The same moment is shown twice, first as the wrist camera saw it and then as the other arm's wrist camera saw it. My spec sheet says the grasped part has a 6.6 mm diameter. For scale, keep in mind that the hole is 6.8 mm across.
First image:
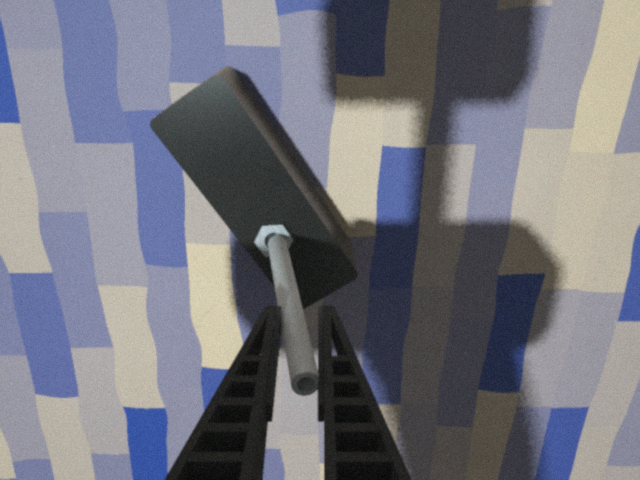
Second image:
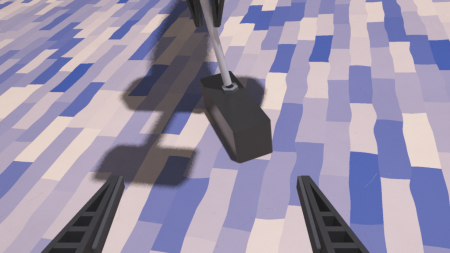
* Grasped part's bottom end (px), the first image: (277,243)
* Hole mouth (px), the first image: (273,241)
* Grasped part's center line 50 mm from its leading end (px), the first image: (291,314)
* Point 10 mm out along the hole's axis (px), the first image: (272,252)
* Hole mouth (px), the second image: (229,86)
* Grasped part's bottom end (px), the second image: (227,83)
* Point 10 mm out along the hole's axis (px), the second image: (228,75)
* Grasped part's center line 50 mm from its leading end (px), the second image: (212,28)
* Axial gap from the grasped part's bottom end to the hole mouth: 0.3 cm
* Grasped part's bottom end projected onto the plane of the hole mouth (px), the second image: (228,86)
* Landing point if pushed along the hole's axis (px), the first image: (277,241)
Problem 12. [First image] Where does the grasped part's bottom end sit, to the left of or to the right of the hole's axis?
Right
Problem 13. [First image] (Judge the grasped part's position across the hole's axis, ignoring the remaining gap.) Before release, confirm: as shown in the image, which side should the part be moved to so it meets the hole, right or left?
Left
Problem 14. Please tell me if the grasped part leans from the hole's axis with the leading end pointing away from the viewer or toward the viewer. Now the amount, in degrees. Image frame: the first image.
Away, 2°
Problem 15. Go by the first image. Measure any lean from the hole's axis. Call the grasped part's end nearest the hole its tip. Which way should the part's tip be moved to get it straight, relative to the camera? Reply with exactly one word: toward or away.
toward
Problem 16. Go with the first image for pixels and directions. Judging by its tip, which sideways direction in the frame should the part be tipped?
Right
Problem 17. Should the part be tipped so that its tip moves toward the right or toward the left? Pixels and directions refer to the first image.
Its tip should move toward the right.
